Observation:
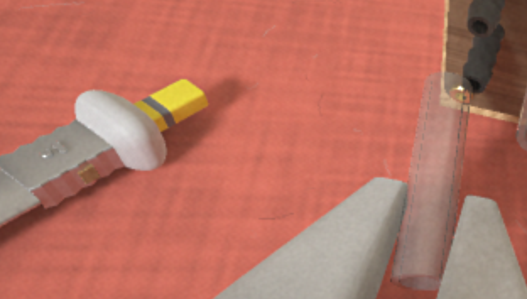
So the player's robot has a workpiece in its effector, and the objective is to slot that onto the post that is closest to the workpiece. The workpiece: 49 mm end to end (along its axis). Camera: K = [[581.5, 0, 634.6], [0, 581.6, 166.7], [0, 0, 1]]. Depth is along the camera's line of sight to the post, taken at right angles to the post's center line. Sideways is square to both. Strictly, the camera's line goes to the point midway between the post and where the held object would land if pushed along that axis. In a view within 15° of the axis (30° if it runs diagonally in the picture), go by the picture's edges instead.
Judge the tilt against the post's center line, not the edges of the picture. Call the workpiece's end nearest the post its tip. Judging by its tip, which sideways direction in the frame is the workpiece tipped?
Left
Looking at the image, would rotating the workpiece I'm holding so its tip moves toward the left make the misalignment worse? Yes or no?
Yes
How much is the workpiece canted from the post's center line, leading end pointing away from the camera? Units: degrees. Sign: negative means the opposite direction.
-7
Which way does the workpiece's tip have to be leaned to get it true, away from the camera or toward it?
Away
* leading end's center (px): (448, 85)
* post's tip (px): (473, 85)
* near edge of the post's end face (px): (476, 77)
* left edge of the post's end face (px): (461, 81)
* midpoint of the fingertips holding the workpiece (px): (436, 200)
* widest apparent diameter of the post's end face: 25 px
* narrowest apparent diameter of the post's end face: 16 px
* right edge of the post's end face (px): (485, 89)
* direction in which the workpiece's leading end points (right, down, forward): [-0.03, -0.88, 0.48]
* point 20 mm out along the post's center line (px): (454, 146)
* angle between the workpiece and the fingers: 11°
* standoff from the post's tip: 0.0022 m
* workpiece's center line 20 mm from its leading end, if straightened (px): (426, 147)
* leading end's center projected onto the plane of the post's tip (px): (450, 78)
